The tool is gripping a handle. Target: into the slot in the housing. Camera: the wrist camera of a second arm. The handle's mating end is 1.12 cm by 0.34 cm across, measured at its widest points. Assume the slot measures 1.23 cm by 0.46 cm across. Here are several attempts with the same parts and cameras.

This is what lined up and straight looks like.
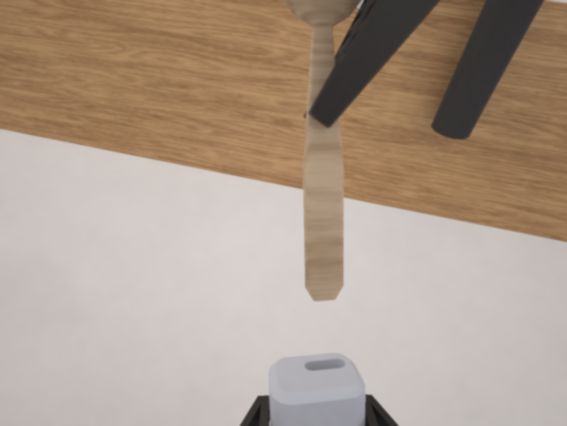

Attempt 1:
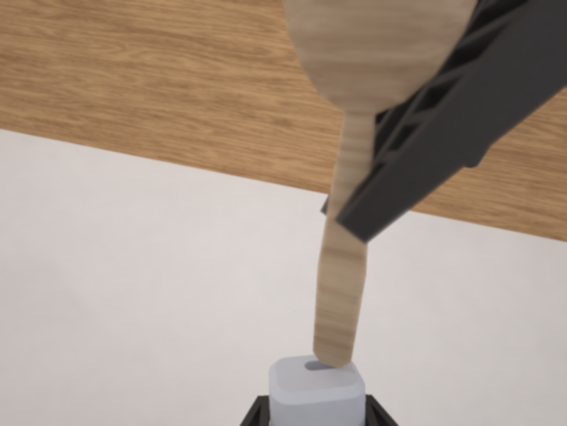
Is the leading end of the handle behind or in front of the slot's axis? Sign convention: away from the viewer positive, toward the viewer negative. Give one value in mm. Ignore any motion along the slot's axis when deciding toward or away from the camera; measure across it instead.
-1.3

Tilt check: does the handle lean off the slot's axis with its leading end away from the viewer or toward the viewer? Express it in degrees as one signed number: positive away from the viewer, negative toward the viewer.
24

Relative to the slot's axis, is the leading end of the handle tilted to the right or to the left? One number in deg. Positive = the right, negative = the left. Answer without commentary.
-4

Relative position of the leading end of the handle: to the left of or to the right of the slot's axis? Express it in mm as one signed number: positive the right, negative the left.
1.7

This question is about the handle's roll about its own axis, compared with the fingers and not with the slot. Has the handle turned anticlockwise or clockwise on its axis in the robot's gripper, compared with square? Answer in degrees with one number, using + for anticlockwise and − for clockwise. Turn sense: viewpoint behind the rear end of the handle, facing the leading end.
-27

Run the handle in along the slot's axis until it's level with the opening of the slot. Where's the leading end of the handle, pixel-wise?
[330, 367]
